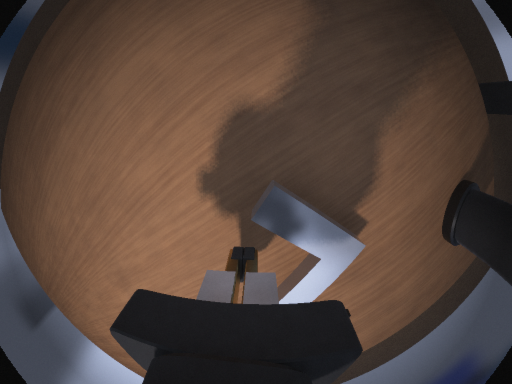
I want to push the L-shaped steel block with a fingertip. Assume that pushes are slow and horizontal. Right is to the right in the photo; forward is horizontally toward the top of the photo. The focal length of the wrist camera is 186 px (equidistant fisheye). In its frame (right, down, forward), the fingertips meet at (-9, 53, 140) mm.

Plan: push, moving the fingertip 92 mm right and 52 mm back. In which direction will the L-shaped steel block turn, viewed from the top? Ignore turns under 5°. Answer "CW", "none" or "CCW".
CCW

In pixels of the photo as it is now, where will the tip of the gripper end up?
(338, 296)
